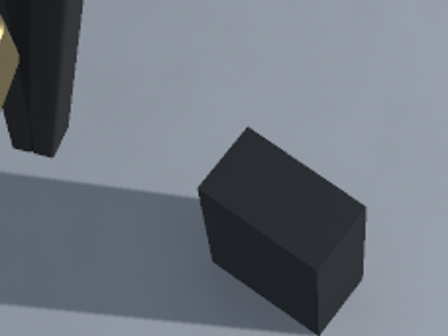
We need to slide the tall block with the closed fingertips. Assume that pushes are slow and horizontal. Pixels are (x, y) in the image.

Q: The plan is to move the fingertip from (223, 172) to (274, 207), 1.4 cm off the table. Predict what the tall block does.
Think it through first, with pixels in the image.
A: In the image, it goes mostly right.
The center of mass is at (284, 236). Projected to the push's height, it's at (286, 258).
The push's line passes above the center of mass.
Pushing right, above the center of mass, turns it clockwise.
Answer: It slides, and turns clockwise by about 15° (seen from above).
